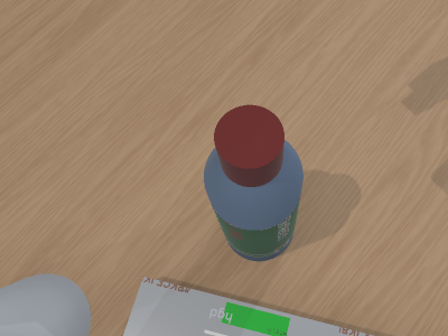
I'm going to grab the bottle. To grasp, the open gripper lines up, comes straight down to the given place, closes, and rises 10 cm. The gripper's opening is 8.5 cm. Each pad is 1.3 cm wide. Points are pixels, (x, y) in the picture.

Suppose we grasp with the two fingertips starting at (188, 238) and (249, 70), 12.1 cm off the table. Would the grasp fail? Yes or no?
Yes
